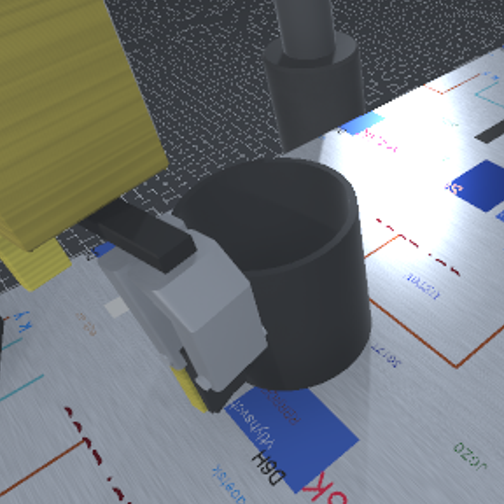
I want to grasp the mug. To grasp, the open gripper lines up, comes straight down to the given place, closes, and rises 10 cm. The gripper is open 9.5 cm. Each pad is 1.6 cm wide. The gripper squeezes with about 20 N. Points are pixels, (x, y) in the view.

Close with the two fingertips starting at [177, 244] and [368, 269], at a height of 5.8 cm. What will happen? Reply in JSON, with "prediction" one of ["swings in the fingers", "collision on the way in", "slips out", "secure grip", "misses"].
{"prediction": "secure grip"}
